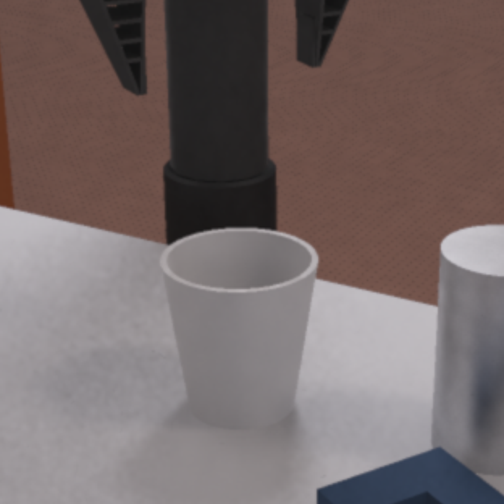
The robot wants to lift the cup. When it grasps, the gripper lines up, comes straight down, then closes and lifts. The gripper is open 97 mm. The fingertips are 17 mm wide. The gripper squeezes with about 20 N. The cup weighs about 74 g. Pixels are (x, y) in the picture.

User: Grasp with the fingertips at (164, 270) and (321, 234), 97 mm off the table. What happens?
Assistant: The fingers miss it, and close on air.
